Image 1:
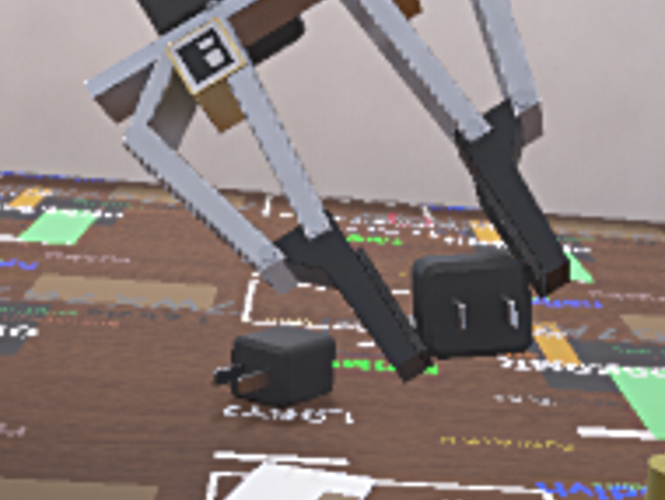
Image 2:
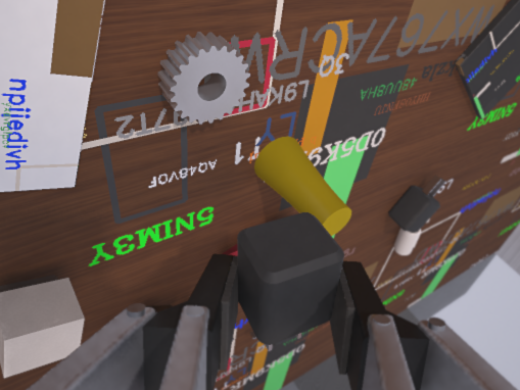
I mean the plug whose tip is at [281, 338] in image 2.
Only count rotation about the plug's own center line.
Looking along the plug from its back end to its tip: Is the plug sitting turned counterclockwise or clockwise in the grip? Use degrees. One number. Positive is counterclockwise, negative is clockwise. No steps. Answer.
28

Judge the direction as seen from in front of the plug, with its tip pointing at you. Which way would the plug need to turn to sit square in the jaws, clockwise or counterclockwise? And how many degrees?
Counterclockwise, 28 degrees

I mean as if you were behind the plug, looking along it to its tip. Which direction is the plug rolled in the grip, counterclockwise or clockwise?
Counterclockwise

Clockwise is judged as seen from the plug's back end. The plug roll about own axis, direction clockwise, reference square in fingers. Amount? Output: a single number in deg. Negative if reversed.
-28
